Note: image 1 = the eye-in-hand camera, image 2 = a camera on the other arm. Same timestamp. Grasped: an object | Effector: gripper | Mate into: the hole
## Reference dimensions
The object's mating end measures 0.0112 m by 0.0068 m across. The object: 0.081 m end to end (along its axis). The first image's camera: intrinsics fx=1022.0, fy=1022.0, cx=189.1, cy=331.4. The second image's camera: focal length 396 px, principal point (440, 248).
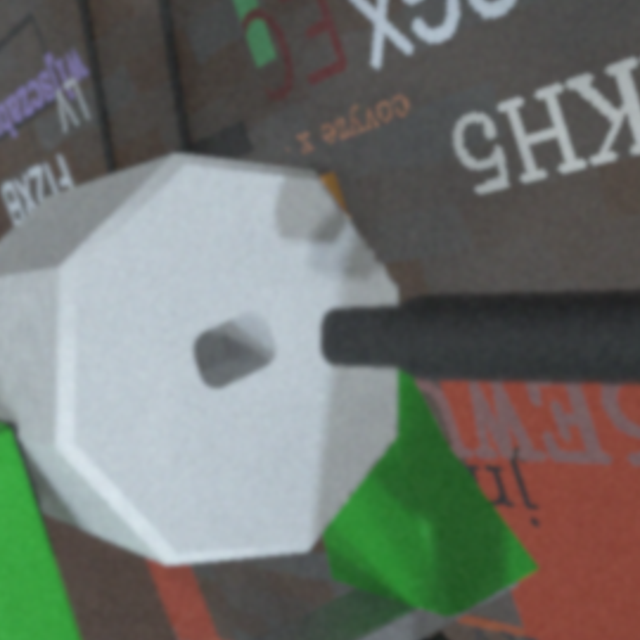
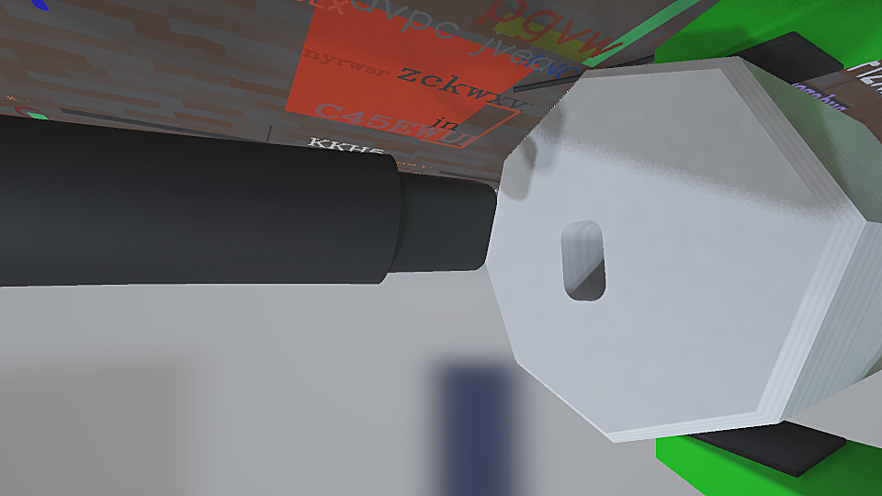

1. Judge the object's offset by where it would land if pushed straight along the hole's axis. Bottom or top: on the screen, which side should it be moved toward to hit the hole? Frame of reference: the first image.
bottom

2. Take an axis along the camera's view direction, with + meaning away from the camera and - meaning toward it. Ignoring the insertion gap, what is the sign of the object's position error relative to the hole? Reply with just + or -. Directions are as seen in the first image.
+

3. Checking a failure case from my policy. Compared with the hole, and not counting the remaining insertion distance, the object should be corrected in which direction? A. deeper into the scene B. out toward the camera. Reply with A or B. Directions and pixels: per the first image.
B

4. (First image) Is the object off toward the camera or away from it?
away

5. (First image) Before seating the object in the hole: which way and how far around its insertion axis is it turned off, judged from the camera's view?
clockwise 23°

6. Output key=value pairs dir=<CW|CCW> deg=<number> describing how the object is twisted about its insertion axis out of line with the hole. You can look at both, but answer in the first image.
dir=CW deg=23

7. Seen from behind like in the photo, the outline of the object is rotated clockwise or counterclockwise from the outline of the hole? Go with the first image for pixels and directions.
clockwise
